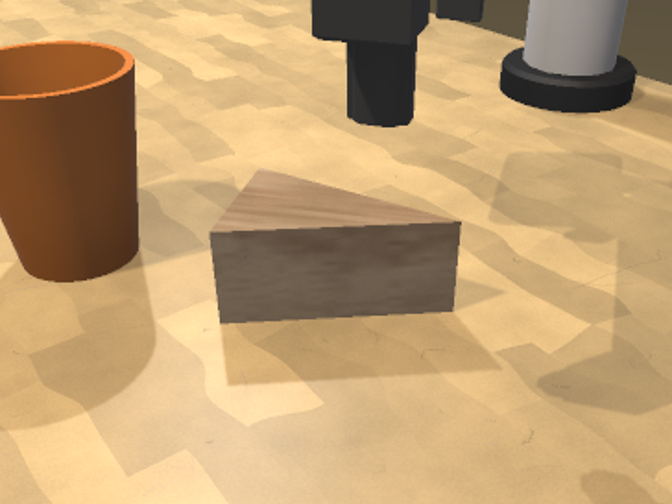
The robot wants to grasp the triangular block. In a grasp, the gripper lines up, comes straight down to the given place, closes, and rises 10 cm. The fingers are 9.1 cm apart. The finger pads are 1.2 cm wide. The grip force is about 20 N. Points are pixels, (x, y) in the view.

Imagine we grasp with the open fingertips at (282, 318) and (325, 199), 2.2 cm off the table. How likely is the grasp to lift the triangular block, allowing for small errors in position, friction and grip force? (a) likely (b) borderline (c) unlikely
a
